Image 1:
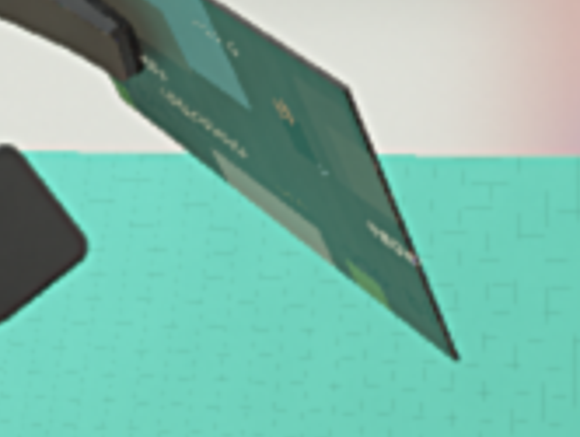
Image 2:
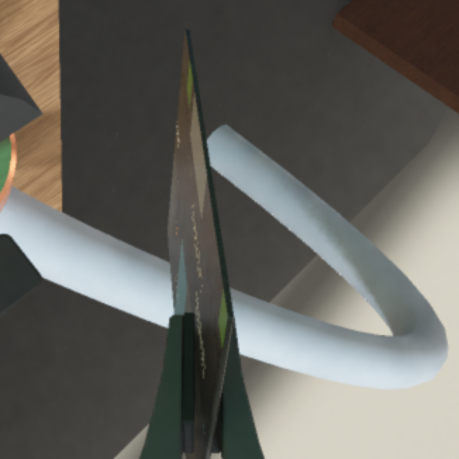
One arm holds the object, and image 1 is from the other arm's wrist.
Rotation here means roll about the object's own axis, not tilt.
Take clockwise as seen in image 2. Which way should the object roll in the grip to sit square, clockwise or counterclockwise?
counterclockwise

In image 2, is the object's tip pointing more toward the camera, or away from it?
away

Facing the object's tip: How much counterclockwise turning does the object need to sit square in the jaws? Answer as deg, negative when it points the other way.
-5.5
